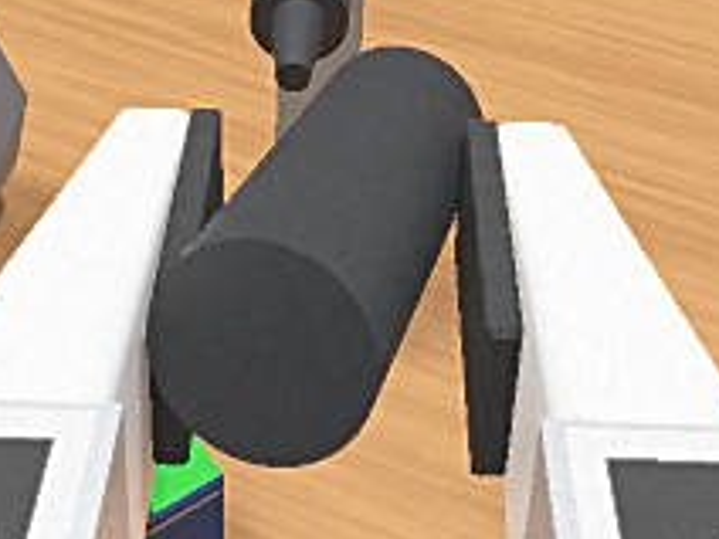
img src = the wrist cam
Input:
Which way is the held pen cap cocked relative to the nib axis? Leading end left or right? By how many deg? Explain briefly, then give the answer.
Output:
Leading end at (401, 125)
30 mm back along its center line: (276, 327)
If it were straight, that would be at (409, 458)
The difference has a component of 138.7 px left
At about 17.88 px/mm, that's 138.7 / 17.88 = 7.8 mm
Its back end leans asin(7.8 / 30) = 15° that way, so its leading end points right
=> 15° right

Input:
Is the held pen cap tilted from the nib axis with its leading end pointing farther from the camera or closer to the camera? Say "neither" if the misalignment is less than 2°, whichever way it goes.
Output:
farther

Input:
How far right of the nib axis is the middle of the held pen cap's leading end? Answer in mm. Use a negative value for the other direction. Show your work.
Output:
Leading end at (401, 125), nib at (292, 77)
Gap along the axis ≈ 6.8 mm
Pushed straight on, it lands at (400, 74)
Its miss has a component of 107.4 px right
Scale that way ≈ 12.13 px/mm
Offset = 107.4 / 12.13 = 8.9 mm
=> 8.9

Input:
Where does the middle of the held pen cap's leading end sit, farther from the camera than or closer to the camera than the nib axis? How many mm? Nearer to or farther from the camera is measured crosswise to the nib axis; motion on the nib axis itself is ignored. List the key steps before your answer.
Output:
Leading end at (401, 125), nib at (292, 77)
Gap along the axis ≈ 6.8 mm
Pushed straight on, it lands at (400, 74)
Its miss has a component of 7.3 px closer to the camera
Scale that way ≈ 10.03 px/mm
Offset = 7.3 / 10.03 = 0.7 mm
=> 0.7 mm closer

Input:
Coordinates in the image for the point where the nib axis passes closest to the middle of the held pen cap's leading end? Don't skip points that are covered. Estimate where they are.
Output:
(287, 129)
